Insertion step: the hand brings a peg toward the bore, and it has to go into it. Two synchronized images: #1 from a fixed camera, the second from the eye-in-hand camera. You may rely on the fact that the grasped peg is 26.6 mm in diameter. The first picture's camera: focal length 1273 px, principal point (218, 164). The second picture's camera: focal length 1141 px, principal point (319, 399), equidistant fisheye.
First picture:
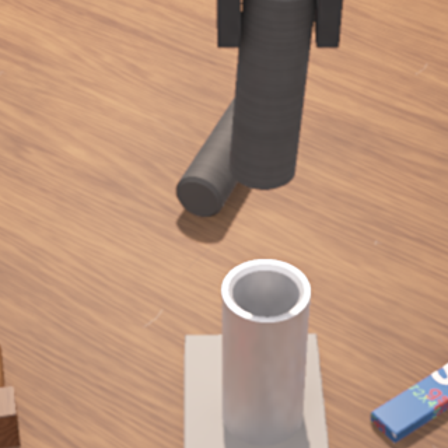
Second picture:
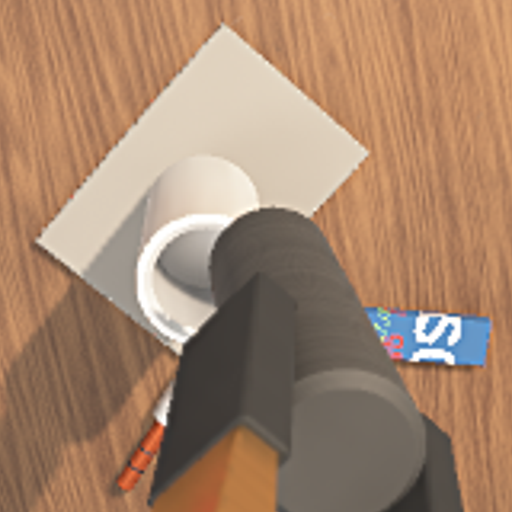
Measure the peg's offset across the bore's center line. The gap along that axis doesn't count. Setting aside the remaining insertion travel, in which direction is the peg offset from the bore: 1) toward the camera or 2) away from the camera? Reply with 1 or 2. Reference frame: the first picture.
2

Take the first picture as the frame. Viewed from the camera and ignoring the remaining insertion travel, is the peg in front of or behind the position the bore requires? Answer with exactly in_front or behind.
behind

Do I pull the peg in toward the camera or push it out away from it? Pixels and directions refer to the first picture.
Pull it in toward the camera, 21.8 mm.

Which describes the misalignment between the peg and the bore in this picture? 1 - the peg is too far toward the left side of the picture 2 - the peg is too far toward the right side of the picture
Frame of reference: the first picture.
1

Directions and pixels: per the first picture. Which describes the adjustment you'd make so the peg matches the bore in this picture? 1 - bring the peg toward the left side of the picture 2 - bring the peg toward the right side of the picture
2

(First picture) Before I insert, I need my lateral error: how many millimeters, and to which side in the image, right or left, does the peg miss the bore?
3.0 mm, left

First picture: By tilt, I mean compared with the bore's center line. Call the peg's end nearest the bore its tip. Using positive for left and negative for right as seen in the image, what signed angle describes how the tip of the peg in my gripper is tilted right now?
3°
